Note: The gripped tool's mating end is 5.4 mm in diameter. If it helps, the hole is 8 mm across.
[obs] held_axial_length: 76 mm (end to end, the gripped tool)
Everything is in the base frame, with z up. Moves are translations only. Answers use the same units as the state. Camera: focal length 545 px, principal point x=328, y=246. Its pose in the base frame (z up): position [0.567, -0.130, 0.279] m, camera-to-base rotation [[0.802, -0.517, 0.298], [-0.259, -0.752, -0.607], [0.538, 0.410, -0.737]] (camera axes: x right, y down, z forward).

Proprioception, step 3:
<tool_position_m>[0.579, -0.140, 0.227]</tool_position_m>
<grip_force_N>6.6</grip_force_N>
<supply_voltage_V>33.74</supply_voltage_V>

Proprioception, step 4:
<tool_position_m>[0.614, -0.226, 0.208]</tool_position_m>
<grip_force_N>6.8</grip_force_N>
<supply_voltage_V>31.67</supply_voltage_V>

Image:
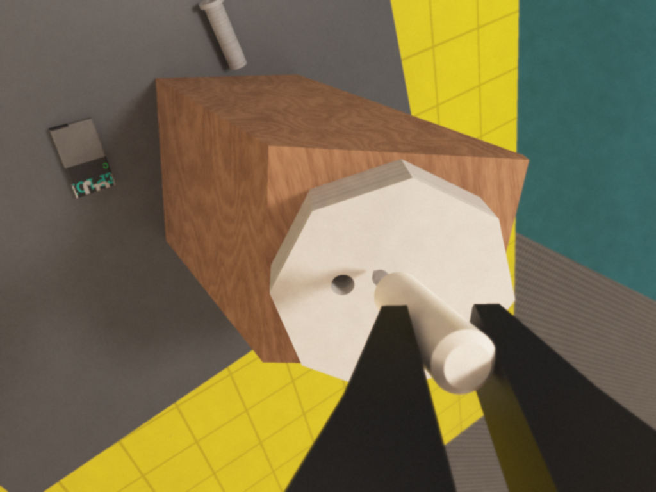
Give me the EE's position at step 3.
[0.579, -0.140, 0.227]
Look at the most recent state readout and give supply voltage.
31.67 V
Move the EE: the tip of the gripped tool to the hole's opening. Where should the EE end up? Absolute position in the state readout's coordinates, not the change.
[0.605, -0.230, 0.201]
